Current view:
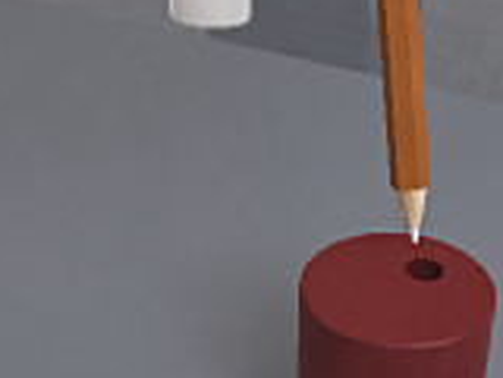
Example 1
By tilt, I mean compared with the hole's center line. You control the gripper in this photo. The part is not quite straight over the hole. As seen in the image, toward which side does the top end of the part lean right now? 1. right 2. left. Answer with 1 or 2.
2
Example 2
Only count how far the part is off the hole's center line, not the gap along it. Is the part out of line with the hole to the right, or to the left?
left
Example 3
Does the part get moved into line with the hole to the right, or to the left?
right
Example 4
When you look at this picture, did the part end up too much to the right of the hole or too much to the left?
left
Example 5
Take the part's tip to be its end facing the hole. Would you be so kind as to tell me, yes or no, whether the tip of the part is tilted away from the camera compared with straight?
No
